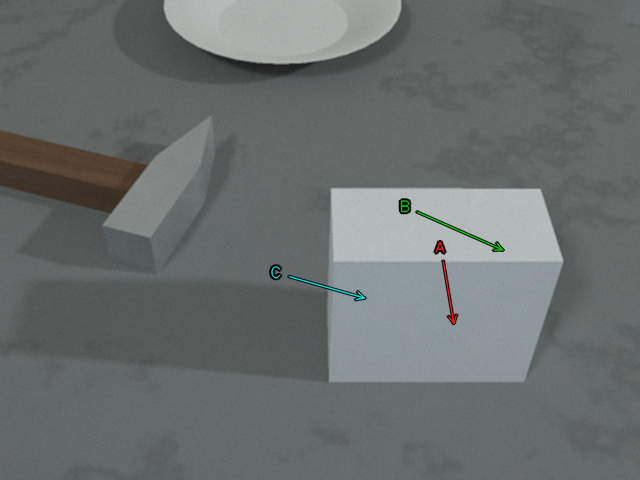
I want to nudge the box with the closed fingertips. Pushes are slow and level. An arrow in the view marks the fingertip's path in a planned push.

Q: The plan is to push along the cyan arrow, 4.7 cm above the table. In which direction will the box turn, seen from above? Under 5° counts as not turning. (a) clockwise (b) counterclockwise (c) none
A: b
